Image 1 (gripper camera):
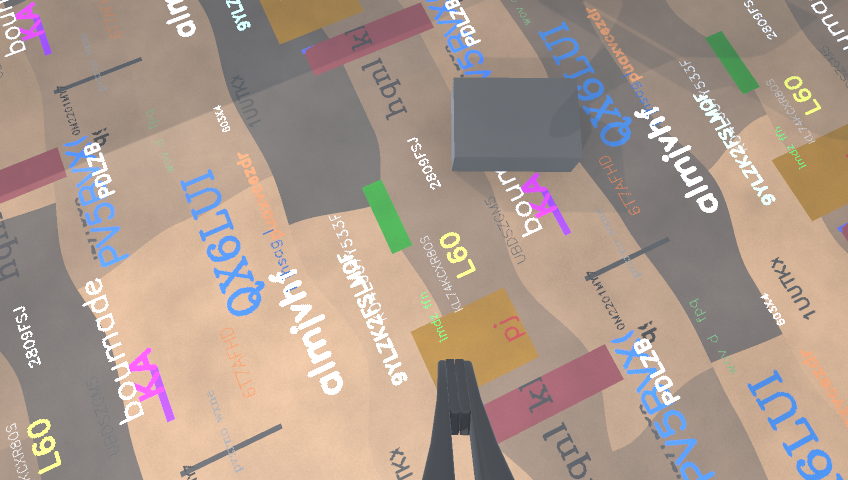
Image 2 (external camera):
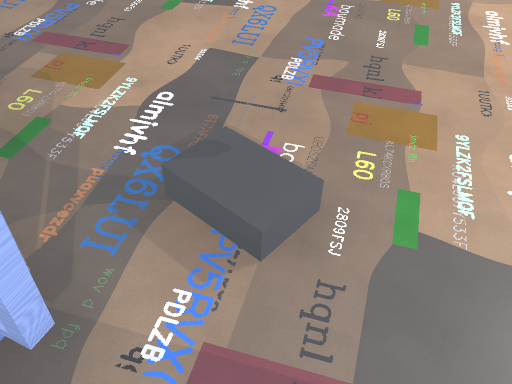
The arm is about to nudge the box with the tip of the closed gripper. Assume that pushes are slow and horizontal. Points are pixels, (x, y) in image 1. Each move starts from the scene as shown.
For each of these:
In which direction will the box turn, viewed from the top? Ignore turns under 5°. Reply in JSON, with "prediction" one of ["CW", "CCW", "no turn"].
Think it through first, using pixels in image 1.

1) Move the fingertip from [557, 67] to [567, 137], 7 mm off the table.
Center of mass: [513, 125]
Looking along the push, its line passes 31 mm left of the center of mass.
Pushing on the left turns it clockwise.
Answer: {"prediction": "CW"}

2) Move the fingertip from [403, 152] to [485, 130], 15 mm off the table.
Center of mass: [513, 125]
The line of the push goes through the center of mass.
That leaves almost no lever to turn it.
Answer: {"prediction": "no turn"}

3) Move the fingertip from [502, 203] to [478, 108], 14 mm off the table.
Center of mass: [513, 125]
Looking along the push, its line passes 18 mm left of the center of mass.
Pushing on the left turns it clockwise.
Answer: {"prediction": "CW"}

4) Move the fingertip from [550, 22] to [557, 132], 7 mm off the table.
Center of mass: [513, 125]
Looking along the push, its line passes 26 mm left of the center of mass.
Pushing on the left turns it clockwise.
Answer: {"prediction": "CW"}

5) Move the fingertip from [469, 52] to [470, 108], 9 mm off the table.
Center of mass: [513, 125]
Looking along the push, its line passes 24 mm right of the center of mass.
Pushing on the right turns it counterclockwise.
Answer: {"prediction": "CCW"}
